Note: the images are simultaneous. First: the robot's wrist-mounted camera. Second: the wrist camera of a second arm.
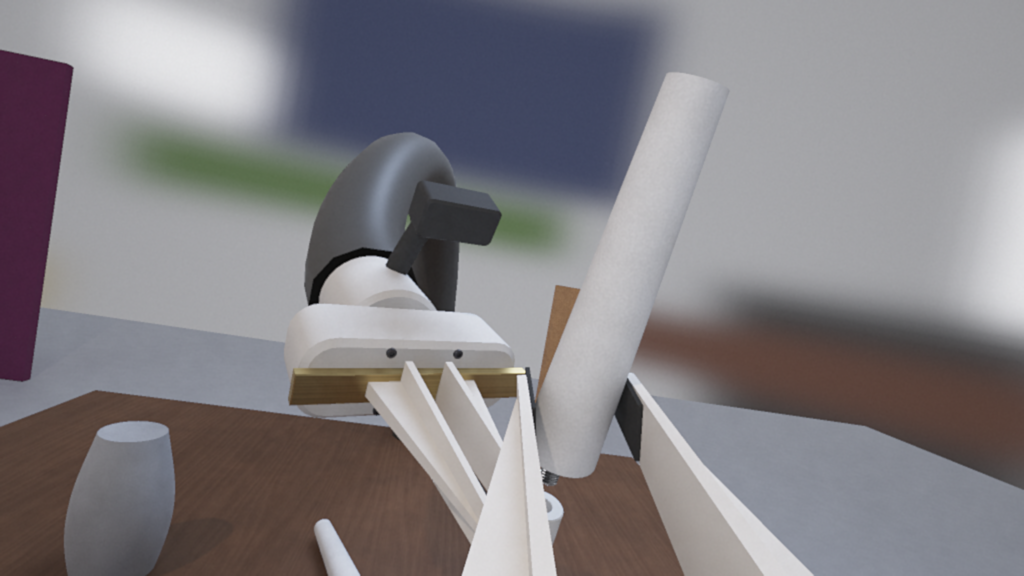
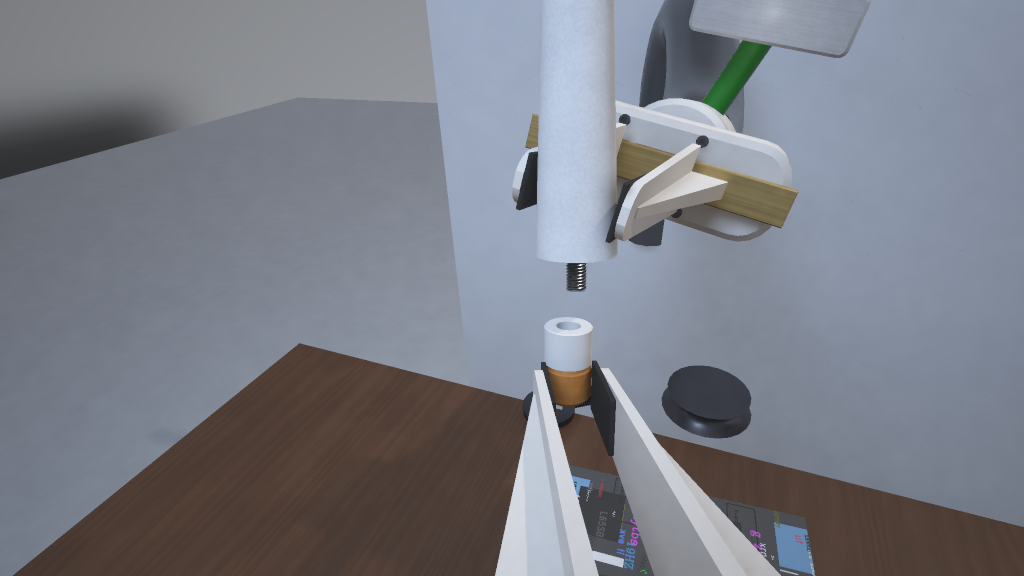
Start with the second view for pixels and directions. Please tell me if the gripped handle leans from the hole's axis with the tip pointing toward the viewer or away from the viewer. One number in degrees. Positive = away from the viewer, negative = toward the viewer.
-2.5
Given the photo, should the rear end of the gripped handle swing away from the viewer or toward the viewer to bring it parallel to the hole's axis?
Toward
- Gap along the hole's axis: 11 mm
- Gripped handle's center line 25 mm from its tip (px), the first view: (574, 409)
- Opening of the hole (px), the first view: (541, 504)
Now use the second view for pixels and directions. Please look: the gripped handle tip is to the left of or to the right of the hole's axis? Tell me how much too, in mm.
2 mm right
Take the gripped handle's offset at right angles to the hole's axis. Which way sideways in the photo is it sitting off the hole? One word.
right
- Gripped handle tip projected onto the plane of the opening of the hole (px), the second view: (575, 323)
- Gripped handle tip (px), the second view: (576, 289)
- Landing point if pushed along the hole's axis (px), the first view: (538, 508)
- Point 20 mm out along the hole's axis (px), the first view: (559, 449)
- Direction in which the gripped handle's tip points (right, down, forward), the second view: [0.03, 0.97, 0.26]
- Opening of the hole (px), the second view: (568, 325)
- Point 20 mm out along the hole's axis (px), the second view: (569, 259)
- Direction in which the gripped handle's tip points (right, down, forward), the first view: [-0.29, 0.92, 0.28]
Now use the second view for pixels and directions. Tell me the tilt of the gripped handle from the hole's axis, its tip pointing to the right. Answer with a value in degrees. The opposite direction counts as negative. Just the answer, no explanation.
0.9
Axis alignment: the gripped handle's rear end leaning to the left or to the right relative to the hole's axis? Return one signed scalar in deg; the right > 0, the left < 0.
-0.9
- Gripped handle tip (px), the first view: (547, 479)
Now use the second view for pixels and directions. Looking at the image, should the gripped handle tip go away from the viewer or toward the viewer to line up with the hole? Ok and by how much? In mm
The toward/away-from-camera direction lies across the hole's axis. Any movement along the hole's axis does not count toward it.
2 mm toward
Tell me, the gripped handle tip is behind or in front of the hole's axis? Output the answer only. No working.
Behind
